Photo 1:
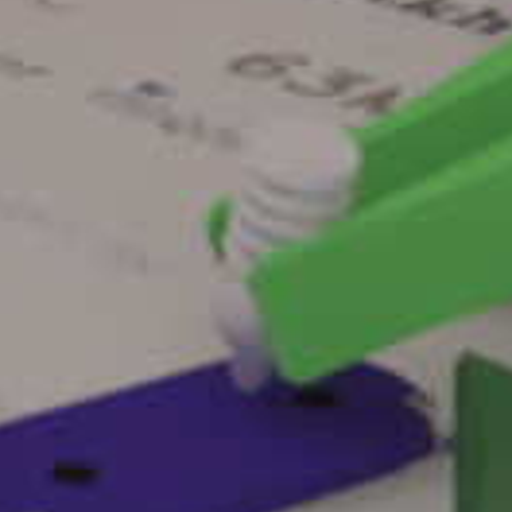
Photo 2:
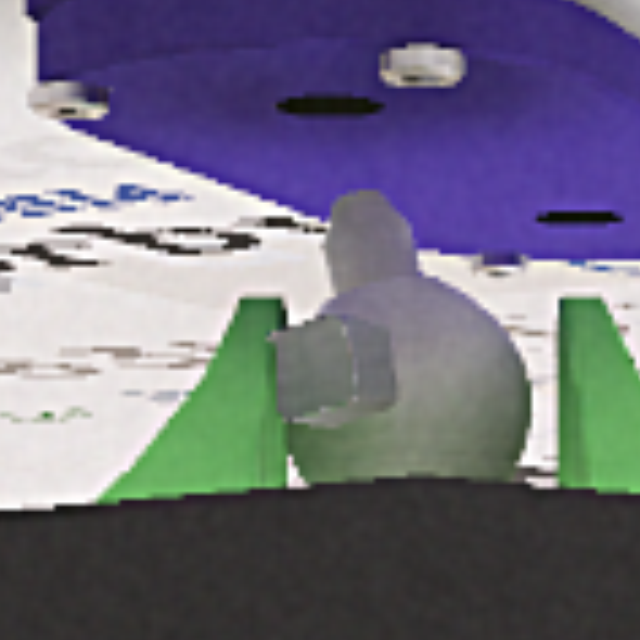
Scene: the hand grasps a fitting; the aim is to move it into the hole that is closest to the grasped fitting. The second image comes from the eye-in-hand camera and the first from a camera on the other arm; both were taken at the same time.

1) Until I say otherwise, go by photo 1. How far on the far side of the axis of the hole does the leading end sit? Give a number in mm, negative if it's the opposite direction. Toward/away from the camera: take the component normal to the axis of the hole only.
-4.5
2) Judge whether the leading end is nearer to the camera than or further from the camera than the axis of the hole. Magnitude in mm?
Nearer, 4.5 mm
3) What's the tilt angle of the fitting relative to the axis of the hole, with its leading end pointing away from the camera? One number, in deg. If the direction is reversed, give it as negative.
11
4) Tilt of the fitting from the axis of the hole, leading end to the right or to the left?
Left
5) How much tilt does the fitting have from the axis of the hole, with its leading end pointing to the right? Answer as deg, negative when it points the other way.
-8
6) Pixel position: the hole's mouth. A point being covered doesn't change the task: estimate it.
(316, 398)
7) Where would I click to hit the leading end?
(246, 384)
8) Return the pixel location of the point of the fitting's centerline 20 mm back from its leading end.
(281, 241)
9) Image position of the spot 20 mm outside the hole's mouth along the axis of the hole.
(333, 241)
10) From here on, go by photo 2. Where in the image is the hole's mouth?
(329, 106)
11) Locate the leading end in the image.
(356, 197)
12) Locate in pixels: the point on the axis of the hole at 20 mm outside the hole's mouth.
(326, 488)
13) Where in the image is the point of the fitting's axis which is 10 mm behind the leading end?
(397, 370)
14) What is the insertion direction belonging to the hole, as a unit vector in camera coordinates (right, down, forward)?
[0.00, -0.97, 0.25]
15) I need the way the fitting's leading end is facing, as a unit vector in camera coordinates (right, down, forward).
[-0.23, -0.93, 0.30]
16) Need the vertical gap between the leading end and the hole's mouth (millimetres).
3.1 mm
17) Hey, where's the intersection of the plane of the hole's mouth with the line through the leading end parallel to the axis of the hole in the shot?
(357, 142)
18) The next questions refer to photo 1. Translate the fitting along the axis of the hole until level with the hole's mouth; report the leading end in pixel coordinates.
(244, 408)
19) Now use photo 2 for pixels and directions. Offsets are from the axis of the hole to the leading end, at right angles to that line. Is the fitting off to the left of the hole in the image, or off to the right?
It's off to the right.
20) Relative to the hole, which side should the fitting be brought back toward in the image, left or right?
Left
